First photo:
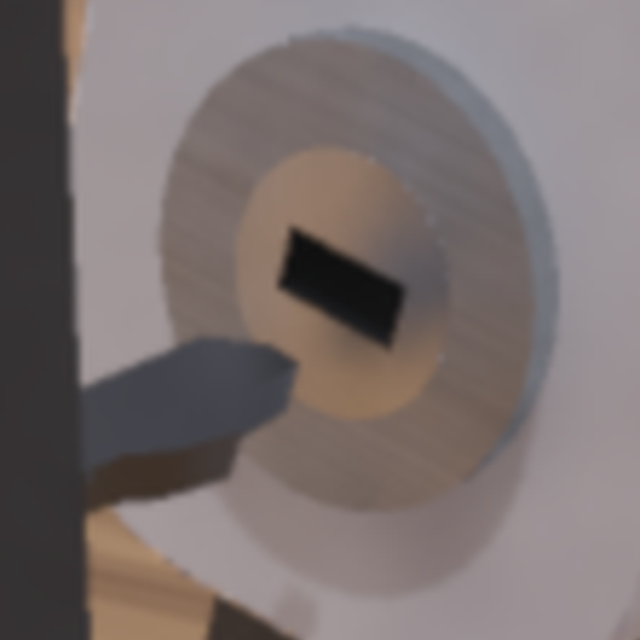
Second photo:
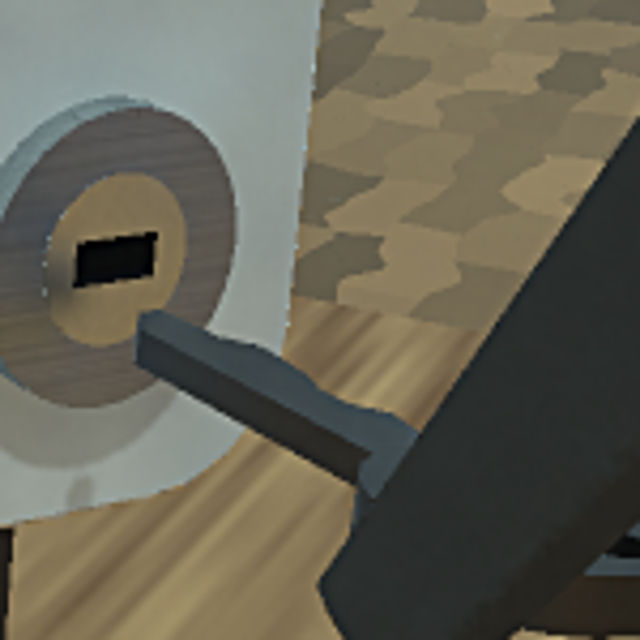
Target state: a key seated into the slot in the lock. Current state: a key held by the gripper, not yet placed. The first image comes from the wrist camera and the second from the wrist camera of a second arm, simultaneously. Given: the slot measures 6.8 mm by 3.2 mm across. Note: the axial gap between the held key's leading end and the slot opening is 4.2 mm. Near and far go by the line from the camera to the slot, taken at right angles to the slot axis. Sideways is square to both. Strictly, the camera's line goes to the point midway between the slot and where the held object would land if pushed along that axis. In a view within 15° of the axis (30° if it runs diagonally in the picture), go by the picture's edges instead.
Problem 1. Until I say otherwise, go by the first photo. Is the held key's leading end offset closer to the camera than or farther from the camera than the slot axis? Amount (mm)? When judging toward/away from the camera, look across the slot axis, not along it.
2.6 mm farther
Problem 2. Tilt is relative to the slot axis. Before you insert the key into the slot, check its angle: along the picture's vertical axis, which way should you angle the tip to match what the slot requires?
Up
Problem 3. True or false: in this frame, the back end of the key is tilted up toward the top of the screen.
True
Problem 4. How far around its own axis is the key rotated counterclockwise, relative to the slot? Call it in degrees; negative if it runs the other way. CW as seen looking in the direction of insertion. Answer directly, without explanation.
-3
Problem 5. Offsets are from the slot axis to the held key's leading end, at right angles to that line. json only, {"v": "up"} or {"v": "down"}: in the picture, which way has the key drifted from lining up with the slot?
{"v": "down"}
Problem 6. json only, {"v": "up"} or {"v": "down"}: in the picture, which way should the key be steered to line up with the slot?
{"v": "up"}
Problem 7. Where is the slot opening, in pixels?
[341, 287]
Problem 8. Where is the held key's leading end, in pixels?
[278, 377]
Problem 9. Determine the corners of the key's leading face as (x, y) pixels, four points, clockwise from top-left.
[270, 343], [300, 363], [286, 411], [257, 391]
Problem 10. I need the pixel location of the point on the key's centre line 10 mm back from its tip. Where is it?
[161, 432]
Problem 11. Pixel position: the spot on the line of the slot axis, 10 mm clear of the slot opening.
[235, 340]
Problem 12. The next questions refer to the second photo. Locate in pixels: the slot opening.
[115, 259]
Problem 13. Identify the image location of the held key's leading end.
[147, 328]
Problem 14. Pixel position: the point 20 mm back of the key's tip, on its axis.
[349, 436]
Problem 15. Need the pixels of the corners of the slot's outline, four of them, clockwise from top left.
[76, 242], [157, 231], [152, 276], [72, 288]
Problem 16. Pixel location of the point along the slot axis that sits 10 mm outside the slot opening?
[212, 305]
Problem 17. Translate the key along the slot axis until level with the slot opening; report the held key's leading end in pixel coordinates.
[108, 308]
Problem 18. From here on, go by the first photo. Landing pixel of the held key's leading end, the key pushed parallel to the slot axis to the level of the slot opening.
[320, 355]
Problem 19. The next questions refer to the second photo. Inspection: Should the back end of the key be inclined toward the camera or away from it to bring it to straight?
The back end should be inclined 2° away from the camera.
